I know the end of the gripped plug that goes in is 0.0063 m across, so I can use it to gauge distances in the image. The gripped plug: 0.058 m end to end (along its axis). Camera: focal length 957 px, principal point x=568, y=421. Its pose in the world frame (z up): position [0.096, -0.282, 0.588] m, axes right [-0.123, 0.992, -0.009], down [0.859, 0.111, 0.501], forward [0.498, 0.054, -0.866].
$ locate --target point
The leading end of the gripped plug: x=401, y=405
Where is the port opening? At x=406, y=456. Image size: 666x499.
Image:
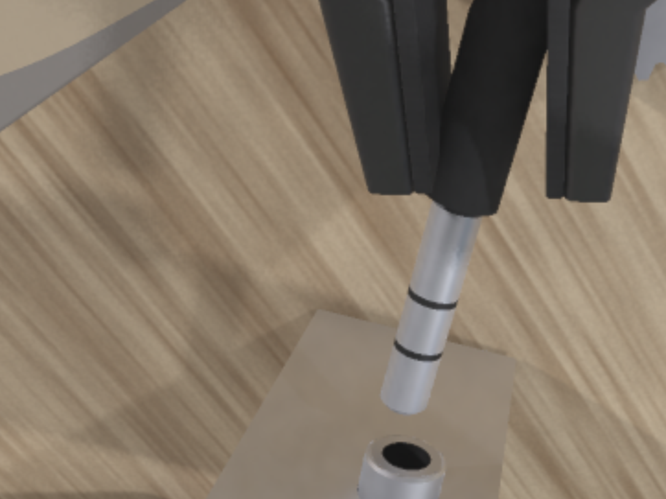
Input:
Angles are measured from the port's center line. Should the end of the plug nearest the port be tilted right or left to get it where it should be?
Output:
right

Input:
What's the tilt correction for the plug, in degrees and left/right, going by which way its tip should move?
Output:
3° right

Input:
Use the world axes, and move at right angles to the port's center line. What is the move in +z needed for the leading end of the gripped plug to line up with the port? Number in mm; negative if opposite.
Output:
4.9

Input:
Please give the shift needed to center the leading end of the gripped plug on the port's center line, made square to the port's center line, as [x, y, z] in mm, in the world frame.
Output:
[0.3, 2.2, 4.9]

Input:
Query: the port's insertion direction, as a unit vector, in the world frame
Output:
[0.99, -0.15, 0.00]

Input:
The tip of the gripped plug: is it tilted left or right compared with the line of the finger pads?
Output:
Left

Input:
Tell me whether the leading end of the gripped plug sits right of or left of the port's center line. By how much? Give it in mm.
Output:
2.1 mm left

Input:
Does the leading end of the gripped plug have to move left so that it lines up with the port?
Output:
No

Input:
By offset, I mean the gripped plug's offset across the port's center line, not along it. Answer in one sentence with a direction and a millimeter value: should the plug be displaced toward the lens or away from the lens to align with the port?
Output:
It should be displaced 5.0 mm toward the lens.

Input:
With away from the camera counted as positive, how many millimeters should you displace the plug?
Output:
-5.0 mm

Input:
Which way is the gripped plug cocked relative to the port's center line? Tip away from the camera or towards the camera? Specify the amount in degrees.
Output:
0°
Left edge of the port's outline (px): x=382, y=451
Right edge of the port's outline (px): x=430, y=461
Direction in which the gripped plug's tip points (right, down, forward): [-0.32, 0.82, 0.48]
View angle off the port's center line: 57°
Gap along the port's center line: 4.5 mm
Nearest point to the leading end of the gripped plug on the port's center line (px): x=413, y=428
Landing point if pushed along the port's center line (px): x=395, y=433
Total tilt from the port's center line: 3°
